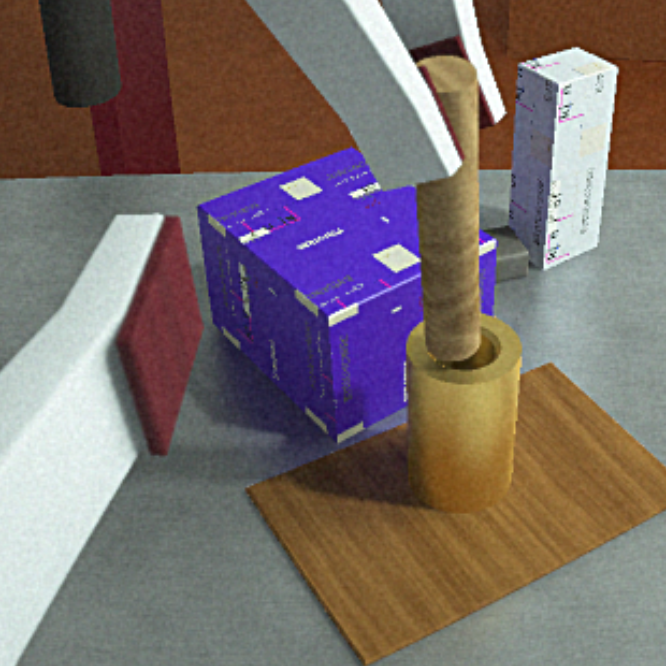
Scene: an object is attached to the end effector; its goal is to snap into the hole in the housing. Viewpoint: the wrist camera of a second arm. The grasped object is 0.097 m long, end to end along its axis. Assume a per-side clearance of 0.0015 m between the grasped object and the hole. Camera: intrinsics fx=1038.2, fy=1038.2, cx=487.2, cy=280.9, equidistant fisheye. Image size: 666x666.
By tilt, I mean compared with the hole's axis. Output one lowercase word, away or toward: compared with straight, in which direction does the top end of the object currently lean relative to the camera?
toward
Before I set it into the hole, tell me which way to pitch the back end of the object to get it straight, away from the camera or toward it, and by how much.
Away from the camera by 8.6°
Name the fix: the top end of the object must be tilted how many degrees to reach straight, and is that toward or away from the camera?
8.6 degrees away from the camera
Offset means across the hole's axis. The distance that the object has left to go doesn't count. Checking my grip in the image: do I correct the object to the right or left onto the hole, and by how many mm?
Right, 4 mm
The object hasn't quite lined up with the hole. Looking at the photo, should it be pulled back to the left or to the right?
It should be pulled back to the right.
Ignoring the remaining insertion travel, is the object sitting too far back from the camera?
No.
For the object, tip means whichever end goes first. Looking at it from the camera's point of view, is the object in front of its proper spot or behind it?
front
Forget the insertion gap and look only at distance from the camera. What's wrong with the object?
Too close to the camera.
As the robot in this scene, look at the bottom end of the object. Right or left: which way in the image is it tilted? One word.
right
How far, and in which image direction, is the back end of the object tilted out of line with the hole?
2.5° to the left
